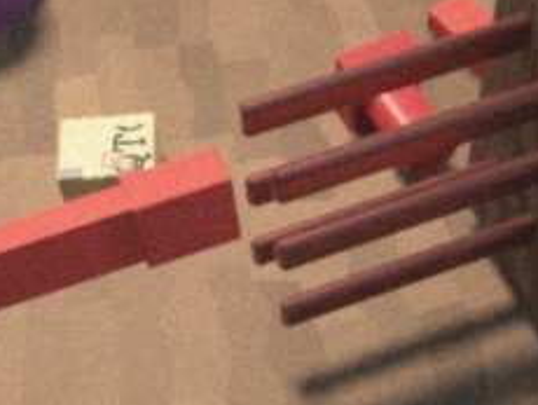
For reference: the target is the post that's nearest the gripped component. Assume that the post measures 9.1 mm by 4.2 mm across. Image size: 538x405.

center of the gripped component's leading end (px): [228, 192]
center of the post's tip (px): [273, 188]
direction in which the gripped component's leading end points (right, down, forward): [0.94, -0.32, 0.15]
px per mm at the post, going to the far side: 1.0
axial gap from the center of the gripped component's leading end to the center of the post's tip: 8.8 mm
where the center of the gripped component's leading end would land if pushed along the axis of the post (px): [271, 178]
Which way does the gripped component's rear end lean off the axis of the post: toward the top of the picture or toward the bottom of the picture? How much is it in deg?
0.0°
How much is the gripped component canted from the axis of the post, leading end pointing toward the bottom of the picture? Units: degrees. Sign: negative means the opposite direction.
0.0
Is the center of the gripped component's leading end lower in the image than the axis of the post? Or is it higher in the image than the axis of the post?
higher
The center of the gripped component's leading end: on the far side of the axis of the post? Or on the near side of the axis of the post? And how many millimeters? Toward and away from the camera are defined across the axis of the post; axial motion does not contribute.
Unclear from this view: probably between 8.0 mm to the near side and 3.0 mm to the far side. I'd look again from closer, or from another side.
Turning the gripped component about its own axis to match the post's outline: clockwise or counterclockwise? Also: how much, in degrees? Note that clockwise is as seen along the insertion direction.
11.0° clockwise
